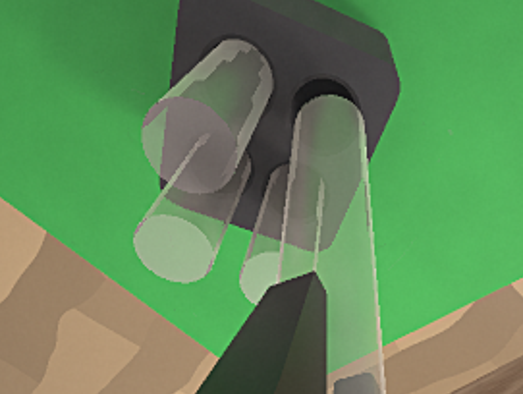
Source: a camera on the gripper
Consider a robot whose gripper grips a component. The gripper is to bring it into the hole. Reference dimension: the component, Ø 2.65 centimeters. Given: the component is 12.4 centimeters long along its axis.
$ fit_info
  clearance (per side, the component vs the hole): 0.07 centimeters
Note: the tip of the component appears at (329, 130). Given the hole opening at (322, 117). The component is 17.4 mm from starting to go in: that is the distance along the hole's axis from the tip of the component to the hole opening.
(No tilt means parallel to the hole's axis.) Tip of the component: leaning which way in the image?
Left
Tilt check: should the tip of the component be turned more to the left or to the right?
right
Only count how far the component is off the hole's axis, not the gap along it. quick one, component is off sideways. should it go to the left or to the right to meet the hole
to the left
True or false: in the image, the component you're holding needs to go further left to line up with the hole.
True
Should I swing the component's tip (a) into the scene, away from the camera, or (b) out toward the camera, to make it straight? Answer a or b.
a
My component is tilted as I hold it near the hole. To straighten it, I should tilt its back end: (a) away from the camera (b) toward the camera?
b
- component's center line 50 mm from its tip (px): (327, 212)
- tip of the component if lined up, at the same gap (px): (320, 132)
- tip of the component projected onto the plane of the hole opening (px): (331, 115)
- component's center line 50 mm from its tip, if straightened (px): (322, 189)
